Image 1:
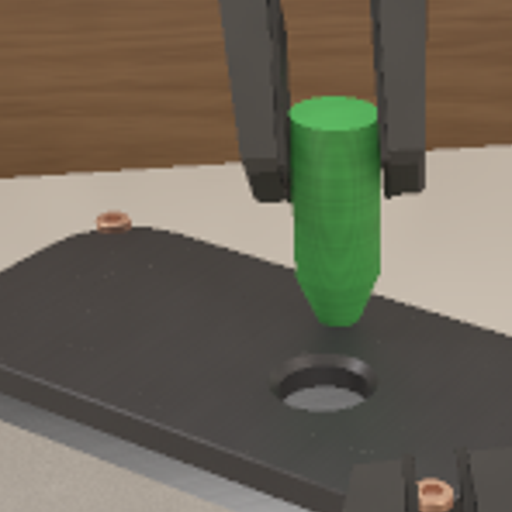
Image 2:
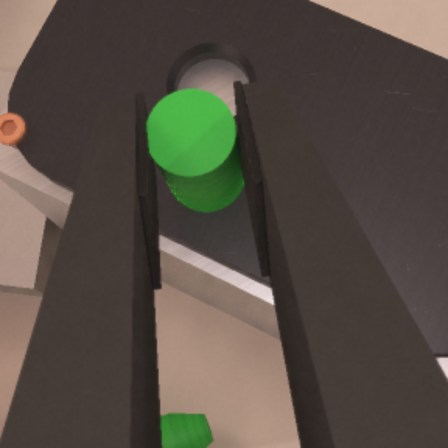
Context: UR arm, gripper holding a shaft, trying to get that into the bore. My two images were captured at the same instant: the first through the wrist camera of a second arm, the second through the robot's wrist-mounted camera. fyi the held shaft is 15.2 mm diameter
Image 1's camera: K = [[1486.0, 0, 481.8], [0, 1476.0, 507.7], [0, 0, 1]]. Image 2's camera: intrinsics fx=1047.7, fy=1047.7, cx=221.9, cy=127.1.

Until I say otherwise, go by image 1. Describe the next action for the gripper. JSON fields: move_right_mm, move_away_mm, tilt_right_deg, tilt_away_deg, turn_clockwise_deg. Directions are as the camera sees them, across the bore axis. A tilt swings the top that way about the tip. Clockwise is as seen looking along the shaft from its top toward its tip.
{"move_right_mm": -2.9, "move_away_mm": -21.3, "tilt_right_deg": 0, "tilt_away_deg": 0, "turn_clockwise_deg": 0}
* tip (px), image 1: [338, 316]
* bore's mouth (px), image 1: [323, 381]
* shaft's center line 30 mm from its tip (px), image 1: [335, 163]
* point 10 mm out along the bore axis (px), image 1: [322, 331]
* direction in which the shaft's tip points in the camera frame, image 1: [-0.04, 0.80, 0.59]
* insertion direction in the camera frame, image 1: [-0.04, 0.80, 0.59]
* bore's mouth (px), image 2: [211, 85]
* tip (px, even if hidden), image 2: [210, 184]
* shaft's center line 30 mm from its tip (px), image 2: [196, 146]
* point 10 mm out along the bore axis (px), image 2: [207, 69]
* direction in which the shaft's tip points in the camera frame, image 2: [0.08, 0.27, 0.96]
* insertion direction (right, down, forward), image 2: [0.08, 0.27, 0.96]
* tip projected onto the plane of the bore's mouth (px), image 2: [211, 185]
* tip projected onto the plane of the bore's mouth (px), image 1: [338, 321]
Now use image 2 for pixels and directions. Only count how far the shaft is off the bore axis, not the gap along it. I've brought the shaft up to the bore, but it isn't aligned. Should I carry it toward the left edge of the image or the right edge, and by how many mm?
The right edge, 6.4 mm
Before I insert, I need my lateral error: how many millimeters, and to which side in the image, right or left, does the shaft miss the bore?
6.4 mm, left
